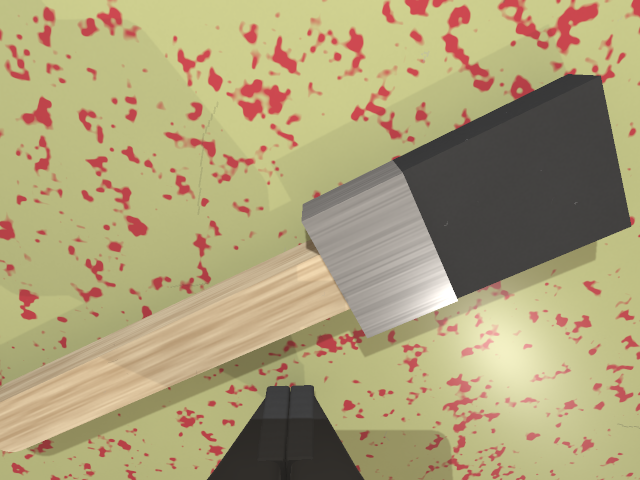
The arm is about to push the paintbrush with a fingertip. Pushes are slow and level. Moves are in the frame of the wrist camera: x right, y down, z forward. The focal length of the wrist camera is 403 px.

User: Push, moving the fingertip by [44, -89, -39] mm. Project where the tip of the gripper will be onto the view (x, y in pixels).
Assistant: [473, 76]

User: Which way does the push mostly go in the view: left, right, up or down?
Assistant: up

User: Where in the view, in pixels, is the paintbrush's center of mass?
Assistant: [308, 283]

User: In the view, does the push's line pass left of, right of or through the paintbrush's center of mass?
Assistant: Right of it

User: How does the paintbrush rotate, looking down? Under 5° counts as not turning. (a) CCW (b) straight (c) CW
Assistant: a

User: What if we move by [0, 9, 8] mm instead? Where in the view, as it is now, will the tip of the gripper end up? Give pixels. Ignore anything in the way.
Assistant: [292, 419]

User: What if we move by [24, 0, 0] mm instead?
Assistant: [366, 401]
